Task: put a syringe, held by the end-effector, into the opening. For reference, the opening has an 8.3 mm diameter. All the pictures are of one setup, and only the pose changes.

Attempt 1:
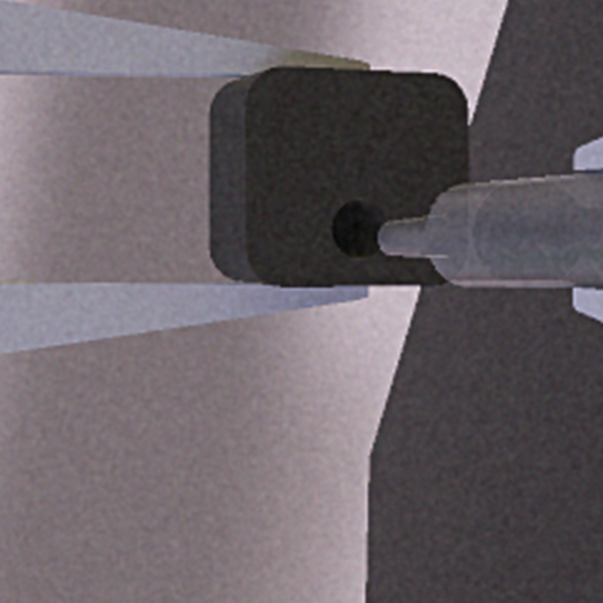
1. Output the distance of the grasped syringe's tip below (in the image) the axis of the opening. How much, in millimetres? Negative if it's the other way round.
1

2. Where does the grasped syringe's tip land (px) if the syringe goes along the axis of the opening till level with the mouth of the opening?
(354, 237)

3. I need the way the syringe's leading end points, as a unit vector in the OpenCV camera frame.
[-0.50, -0.01, 0.87]

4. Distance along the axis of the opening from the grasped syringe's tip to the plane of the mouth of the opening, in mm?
15 mm

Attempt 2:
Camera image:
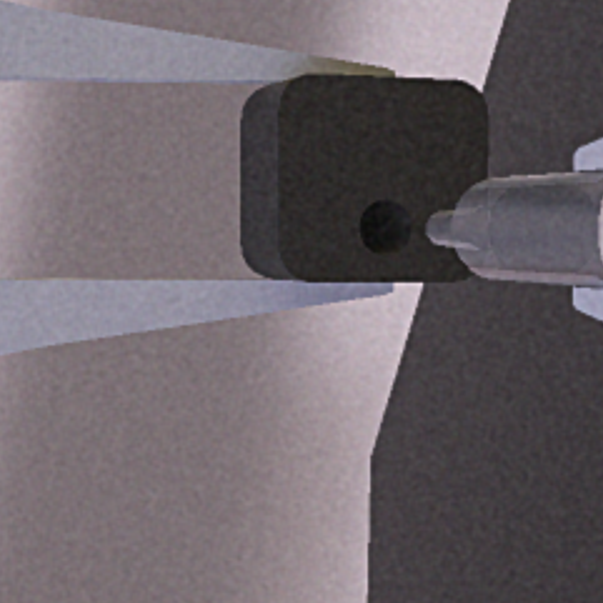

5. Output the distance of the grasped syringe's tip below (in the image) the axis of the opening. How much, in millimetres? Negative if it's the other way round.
0

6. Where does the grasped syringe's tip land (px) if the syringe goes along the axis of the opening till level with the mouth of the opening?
(379, 228)

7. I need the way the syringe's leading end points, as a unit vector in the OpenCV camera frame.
[-0.34, -0.04, 0.94]

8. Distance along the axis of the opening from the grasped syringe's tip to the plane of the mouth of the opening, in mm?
23 mm

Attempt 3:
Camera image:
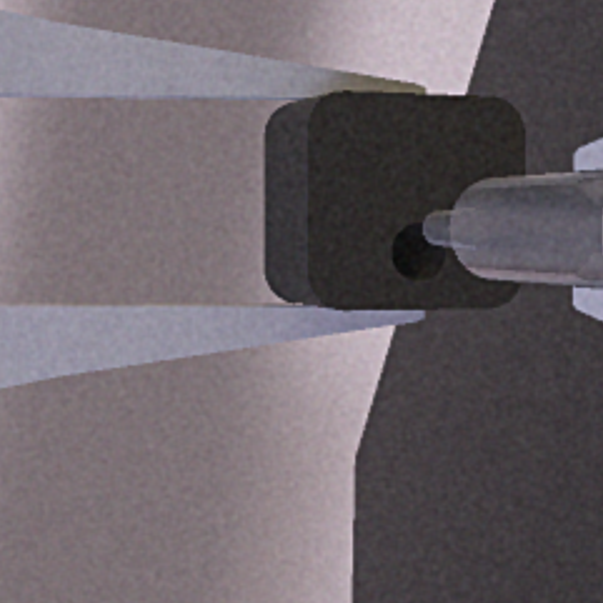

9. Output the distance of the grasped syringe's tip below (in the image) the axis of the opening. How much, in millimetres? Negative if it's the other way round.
-3

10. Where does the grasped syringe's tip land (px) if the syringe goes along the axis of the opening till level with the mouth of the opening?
(404, 228)

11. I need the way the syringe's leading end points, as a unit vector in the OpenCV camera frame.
[-0.35, -0.04, 0.94]

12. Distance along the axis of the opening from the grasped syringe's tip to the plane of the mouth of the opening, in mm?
12 mm

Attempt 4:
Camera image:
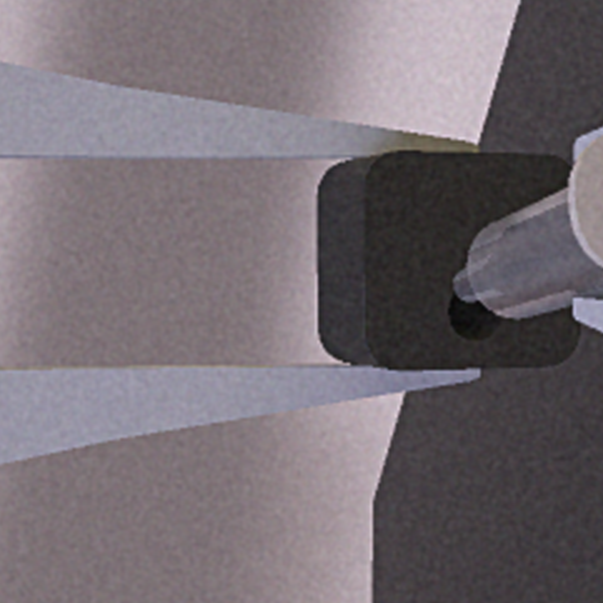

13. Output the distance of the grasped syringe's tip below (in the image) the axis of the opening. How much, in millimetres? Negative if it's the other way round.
-4

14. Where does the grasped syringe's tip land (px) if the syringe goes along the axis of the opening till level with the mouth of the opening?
(444, 284)

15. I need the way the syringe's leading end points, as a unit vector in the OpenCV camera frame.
[-0.24, 0.11, 0.96]

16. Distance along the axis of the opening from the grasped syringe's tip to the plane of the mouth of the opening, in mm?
8 mm

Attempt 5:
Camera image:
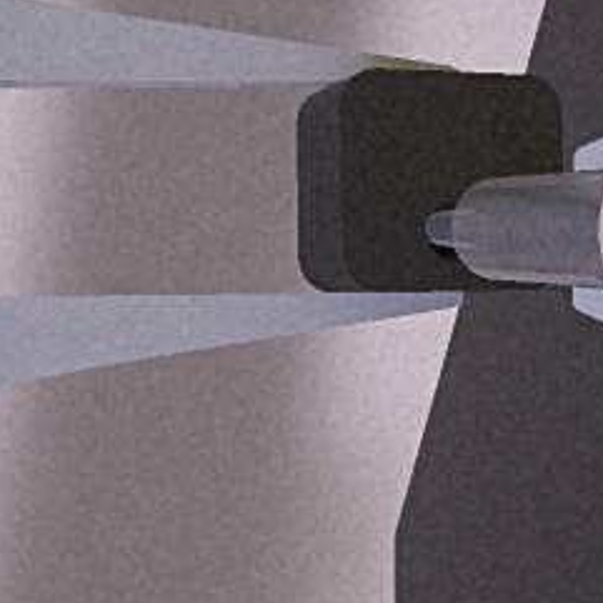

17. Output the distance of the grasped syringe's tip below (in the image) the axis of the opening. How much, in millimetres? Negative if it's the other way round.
-1

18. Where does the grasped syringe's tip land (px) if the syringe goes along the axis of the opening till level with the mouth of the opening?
(423, 230)

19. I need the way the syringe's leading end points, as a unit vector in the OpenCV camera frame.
[-0.34, -0.04, 0.94]

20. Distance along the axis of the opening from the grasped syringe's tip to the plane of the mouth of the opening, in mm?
6 mm
